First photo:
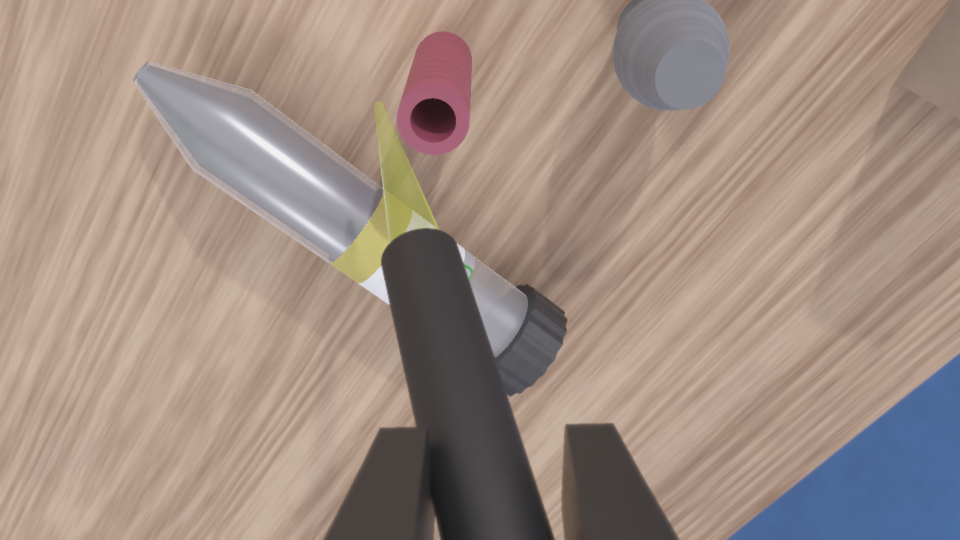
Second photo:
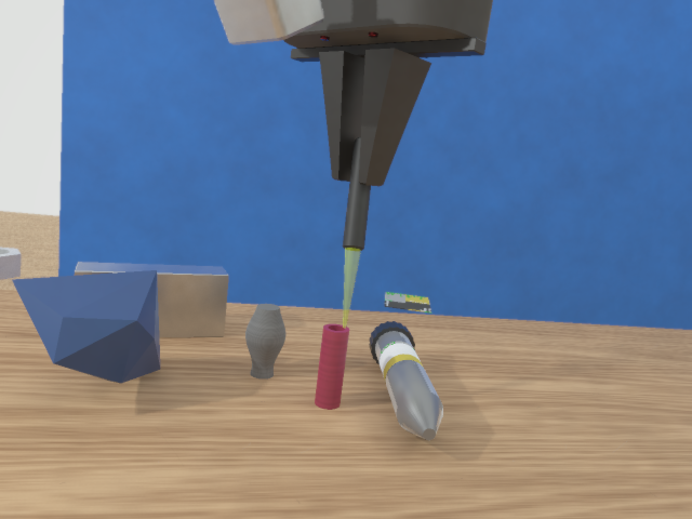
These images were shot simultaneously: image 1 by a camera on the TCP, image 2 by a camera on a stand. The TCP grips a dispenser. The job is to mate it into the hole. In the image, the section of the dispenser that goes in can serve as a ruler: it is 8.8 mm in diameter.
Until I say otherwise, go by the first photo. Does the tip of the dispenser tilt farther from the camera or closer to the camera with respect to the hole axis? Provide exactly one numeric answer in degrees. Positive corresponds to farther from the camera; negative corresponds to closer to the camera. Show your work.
Tip at (378, 105)
50 mm back along its center line: (427, 286)
If it were straight, that would be at (333, 223)
The difference has a component of 46.9 px farther from the camera
At about 6.09 px/mm, that's 46.9 / 6.09 = 7.7 mm
Its tail end leans asin(7.7 / 50) = 9° that way, so its tip points closer to the camera
Final answer: -9

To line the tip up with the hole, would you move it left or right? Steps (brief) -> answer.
Tip at (378, 105), hole at (433, 120)
Gap along the axis ≈ 4.1 mm
Pushed straight in, it lands at (381, 98)
Its miss has a component of 56.2 px left
Scale that way ≈ 5.04 px/mm
Offset = 56.2 / 5.04 = 11.2 mm
Final answer: right

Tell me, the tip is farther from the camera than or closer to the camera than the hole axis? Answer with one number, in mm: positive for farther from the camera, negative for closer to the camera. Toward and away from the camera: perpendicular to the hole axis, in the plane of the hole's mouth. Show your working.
The first photo: tip at (378, 105), hole at (433, 120)
The second photo: tip at (344, 327), hole at (336, 328)
Let g be the gap along the axis, d the offset away from the first photo's camera, and s the offset to the right in the first photo
s ≈ -11.1 mm
In the first photo it looks -1.0 mm out along the axis: 0.34 g + 0.94 d + 0.1 s = -1.0
In the second photo it looks 0.6 mm out along the axis: 0.95 g + 0.15 d + 0.28 s = 0.6
Solving: g = 4.1 mm, d = -1.4 mm
Final answer: -1.4

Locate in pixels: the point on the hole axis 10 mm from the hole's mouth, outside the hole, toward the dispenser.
(430, 138)

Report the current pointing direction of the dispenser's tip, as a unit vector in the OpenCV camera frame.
[-0.24, -0.69, 0.68]

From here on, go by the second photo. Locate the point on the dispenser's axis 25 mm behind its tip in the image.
(349, 281)

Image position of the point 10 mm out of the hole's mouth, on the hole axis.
(338, 310)

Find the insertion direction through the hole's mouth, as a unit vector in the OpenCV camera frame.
[-0.12, 0.97, 0.19]

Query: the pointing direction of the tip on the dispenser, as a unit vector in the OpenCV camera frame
[-0.11, 0.98, -0.15]

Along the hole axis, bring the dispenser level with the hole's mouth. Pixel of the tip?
(343, 335)

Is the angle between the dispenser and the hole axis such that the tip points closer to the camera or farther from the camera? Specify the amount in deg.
20° closer

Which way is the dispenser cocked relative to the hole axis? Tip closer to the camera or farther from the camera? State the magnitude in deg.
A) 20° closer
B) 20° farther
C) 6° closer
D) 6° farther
A
